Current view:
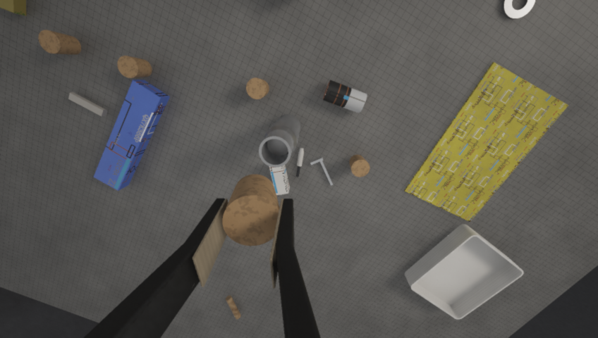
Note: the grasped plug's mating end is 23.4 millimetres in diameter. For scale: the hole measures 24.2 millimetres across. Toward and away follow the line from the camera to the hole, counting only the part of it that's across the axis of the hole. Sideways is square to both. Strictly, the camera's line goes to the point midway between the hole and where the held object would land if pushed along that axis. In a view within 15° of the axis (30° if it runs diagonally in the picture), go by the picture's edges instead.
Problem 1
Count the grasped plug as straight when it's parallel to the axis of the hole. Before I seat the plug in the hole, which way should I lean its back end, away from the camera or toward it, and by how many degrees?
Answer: Away from the camera, by 6 degrees.

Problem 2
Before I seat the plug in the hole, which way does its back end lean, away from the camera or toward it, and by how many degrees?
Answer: Toward the camera, by 6 degrees.

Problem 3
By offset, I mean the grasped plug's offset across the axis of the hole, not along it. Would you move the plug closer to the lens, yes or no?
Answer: No

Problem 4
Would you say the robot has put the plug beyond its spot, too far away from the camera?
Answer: No

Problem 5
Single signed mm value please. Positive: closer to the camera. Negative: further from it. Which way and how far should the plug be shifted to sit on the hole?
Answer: -3.7

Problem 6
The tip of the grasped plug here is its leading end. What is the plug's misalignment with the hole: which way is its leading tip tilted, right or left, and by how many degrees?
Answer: Left, 9 degrees
